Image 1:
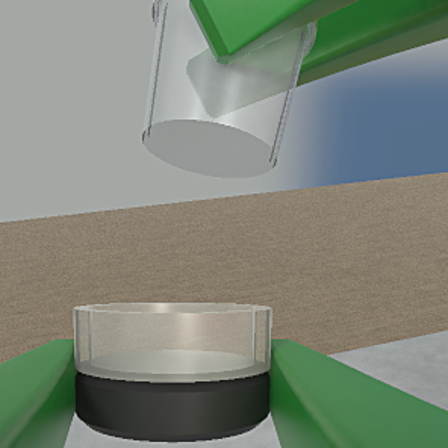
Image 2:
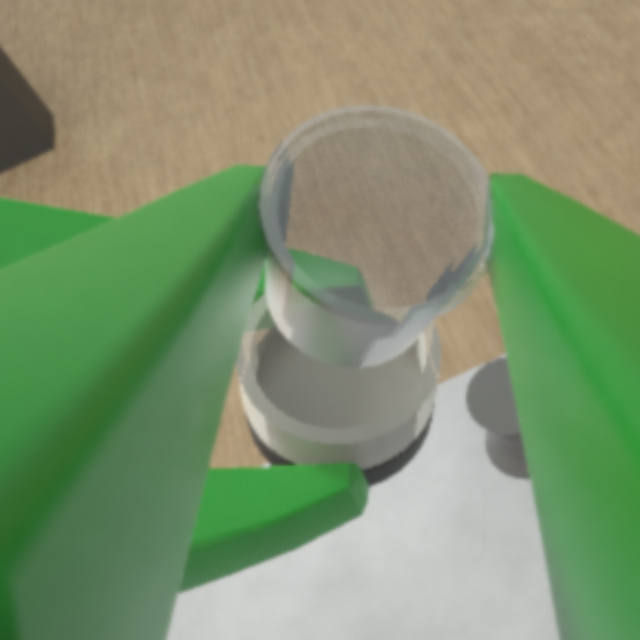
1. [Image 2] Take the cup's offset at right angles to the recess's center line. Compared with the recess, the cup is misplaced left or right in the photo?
Right
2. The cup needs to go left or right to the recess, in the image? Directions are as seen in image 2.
Left
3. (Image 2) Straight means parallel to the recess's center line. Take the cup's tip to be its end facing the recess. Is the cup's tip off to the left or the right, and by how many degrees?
The left, 9°
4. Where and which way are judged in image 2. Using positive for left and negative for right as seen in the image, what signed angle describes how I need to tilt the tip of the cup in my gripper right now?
-9°
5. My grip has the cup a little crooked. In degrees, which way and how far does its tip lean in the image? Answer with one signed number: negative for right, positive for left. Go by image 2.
9°
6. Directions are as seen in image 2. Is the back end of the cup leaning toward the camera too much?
Yes
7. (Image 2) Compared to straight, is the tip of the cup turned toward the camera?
No
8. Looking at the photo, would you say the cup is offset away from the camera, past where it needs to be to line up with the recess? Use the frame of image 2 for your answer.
No
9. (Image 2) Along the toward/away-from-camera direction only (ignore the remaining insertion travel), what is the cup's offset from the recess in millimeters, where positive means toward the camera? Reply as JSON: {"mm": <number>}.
{"mm": 8}
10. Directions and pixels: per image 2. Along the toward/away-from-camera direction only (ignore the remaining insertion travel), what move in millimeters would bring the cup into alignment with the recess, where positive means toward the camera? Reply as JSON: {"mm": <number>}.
{"mm": -8}
